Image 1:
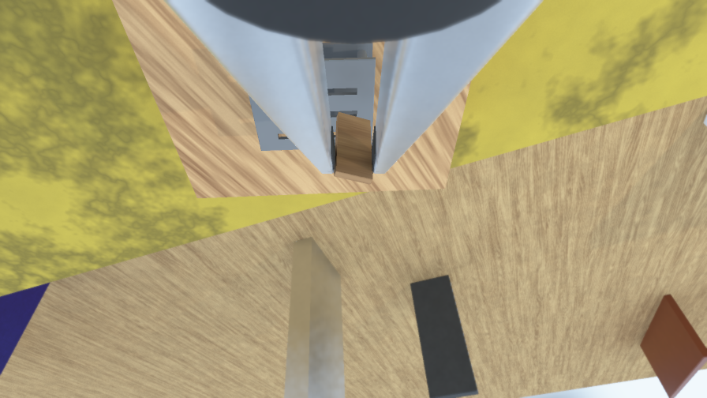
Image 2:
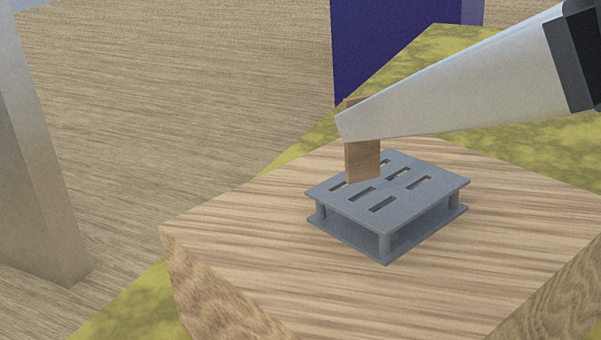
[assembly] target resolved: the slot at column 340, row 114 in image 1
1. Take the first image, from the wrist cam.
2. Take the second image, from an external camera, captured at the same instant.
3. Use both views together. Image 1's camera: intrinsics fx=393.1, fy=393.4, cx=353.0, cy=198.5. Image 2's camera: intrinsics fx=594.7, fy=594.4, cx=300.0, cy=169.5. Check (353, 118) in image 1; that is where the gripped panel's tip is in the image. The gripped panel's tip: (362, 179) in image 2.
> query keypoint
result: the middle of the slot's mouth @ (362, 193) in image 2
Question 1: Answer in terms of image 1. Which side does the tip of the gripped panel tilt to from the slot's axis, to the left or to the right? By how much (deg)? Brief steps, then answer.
Tip at (353, 118)
30 mm back along its center line: (353, 160)
If it were straight, that would be at (357, 159)
The difference has a component of 3.7 px to the left
At about 2.26 px/mm, that's 3.7 / 2.26 = 1.6 mm
Its rear end leans asin(1.6 / 30) = 3° that way, so its tip points to the right
So: 3° right
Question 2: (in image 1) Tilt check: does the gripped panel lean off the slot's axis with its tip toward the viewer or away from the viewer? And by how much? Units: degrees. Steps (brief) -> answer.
If it were straight, the gripped panel would be seen about 36° from end-on
It's seen about 38° from end-on
Its rear end leans 38 - 36 = 2° away from the viewer, so its tip points toward the viewer
So: 2° toward
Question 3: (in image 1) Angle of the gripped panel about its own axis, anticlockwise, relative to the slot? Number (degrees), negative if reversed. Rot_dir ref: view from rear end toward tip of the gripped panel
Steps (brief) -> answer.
Across its tip, its midline runs from (337, 114) to (369, 122)
Matched to the slot, that would run from (336, 118) to (370, 118)
So it's rolled about 18° clockwise
So: -18
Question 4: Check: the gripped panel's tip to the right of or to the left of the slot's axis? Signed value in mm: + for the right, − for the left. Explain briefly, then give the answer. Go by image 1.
Tip at (353, 118), slot at (340, 114)
Gap along the axis ≈ 13.5 mm
Pushed straight in, it lands at (352, 103)
Its miss has a component of 11.9 px to the right
Scale that way ≈ 1.91 px/mm
Offset = 11.9 / 1.91 = 6.2 mm
So: 6.2
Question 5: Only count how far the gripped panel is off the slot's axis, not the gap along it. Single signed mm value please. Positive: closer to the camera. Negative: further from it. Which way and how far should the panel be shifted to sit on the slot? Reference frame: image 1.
-6.3
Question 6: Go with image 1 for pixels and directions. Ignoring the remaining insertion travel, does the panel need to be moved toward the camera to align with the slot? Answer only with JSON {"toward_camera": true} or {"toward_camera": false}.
{"toward_camera": false}
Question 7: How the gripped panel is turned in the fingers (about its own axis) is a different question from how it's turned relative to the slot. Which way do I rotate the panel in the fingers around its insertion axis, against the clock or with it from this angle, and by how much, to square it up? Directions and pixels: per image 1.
Against the clock, 18°
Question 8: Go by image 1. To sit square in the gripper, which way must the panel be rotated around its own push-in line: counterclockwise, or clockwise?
It must be rotated counterclockwise, by 18 degrees.
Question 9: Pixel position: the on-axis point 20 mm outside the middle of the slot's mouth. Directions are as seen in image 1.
(342, 137)
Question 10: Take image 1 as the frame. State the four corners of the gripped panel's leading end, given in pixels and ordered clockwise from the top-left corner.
(338, 111), (370, 120), (368, 125), (336, 117)
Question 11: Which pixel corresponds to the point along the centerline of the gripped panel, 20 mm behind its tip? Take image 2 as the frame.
(362, 139)
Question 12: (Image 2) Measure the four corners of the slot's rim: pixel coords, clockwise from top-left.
(347, 199), (371, 185), (376, 188), (352, 202)
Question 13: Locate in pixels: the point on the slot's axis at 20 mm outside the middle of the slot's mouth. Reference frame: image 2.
(361, 158)
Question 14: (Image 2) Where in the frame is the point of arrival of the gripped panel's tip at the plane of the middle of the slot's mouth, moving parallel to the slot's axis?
(363, 203)
